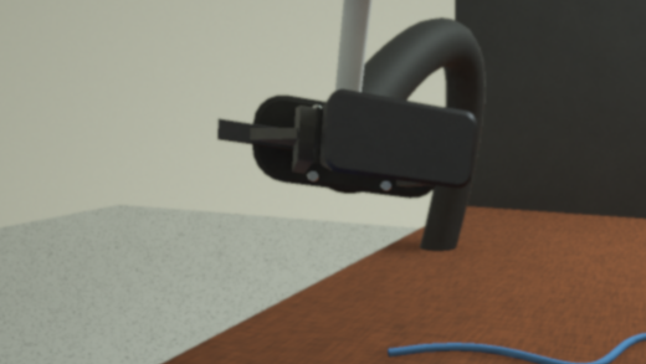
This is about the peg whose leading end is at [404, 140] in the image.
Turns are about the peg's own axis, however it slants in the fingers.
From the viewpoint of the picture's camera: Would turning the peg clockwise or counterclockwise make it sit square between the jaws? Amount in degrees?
0°
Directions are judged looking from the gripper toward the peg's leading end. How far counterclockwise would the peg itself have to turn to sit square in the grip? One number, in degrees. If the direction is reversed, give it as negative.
0
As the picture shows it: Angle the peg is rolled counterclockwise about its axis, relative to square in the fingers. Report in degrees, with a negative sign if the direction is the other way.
0
